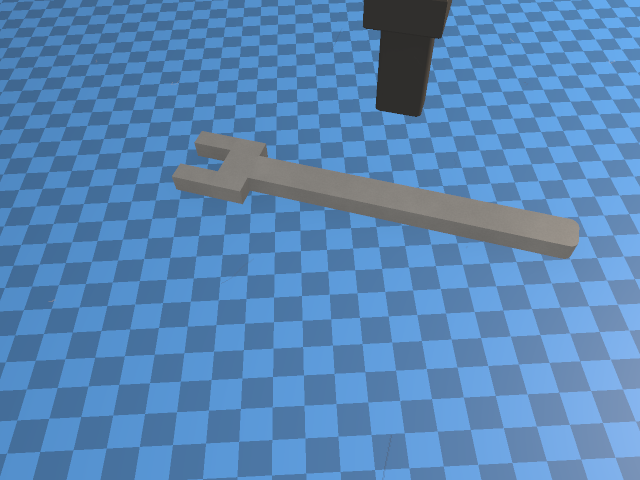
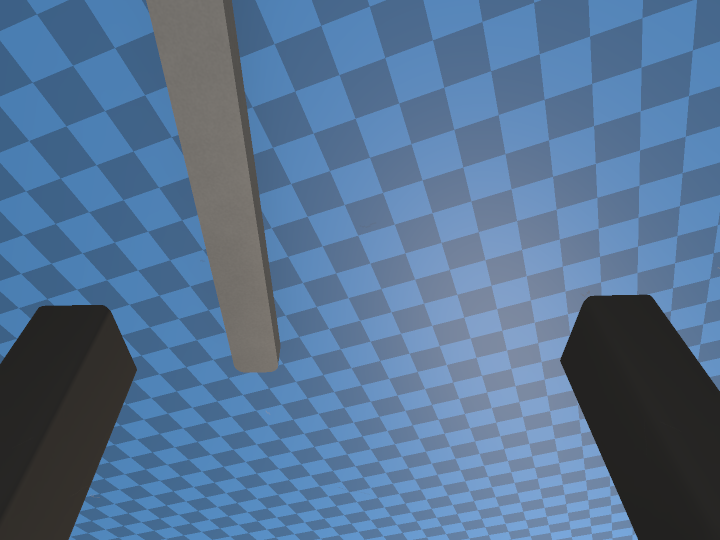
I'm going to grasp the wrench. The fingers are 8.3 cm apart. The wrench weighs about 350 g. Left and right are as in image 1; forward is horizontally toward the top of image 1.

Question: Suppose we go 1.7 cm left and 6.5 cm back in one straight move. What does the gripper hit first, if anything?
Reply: Nothing
